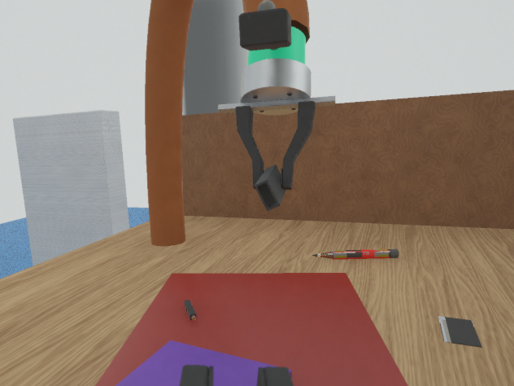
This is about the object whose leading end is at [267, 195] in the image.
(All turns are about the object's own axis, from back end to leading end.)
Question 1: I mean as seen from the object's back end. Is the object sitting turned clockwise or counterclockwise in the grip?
clockwise
